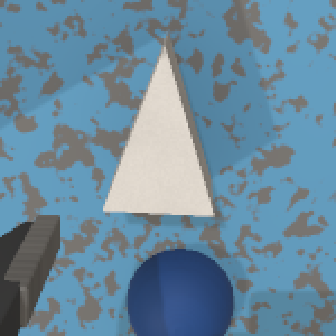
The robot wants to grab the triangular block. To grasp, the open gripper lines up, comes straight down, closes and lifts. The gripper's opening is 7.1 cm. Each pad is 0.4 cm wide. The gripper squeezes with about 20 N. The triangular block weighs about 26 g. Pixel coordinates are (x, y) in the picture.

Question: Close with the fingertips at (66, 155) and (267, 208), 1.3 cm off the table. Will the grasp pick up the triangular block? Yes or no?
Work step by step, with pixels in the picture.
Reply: Way in: clear.
The fingers overlap it by 1.8 cm from their tips.
Width at the pads: 3.3 cm
Once gripped, the pads press on it head-on.
Weight: about 26 g
Center of mass: (162, 142), 1.6 cm horizontally from the middle of where it's gripped
The pads can hold that.
Answer: Yes
